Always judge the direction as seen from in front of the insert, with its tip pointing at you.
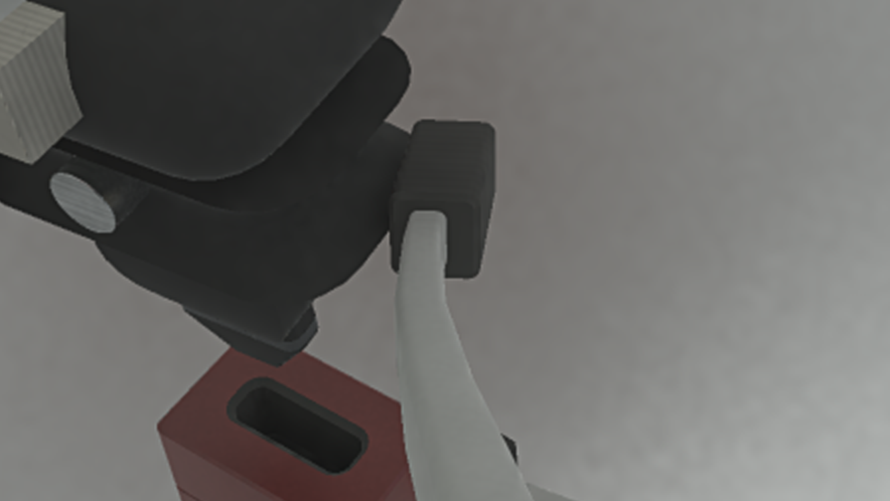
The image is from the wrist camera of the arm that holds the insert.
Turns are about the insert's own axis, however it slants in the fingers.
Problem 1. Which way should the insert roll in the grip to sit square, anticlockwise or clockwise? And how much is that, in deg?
clockwise, 23°
